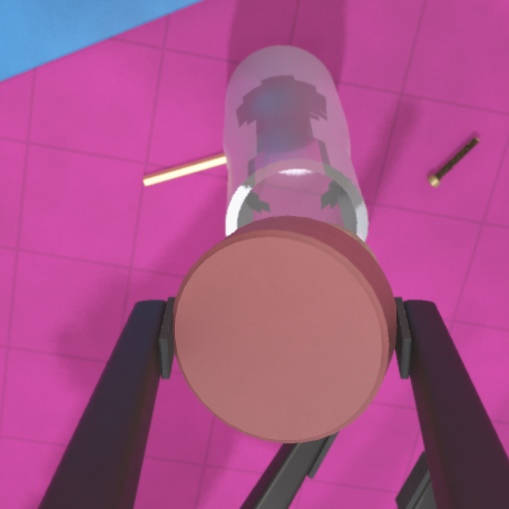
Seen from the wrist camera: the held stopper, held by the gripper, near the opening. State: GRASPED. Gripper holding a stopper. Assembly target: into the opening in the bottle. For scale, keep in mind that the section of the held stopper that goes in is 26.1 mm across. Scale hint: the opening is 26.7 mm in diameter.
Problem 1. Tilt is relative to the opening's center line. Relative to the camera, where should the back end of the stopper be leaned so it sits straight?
Away from the camera

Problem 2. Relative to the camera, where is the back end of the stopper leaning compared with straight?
Toward the camera

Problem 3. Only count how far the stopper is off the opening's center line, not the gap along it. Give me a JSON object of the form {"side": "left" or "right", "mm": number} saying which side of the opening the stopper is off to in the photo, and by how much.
{"side": "right", "mm": 3.1}

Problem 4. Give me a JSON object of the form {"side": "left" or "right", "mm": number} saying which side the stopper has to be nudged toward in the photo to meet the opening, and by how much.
{"side": "left", "mm": 3.1}

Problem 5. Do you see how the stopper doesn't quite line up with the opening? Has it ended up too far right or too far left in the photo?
It's ended up too far right.

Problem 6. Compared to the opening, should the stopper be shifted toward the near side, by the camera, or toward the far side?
Toward the near side, 1.4 mm.

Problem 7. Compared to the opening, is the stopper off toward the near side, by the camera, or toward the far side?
Toward the far side, 1.4 mm.

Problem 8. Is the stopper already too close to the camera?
No

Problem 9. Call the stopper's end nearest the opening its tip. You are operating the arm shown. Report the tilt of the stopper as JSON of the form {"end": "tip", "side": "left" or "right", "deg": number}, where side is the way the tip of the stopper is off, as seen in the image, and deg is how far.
{"end": "tip", "side": "right", "deg": 14.8}
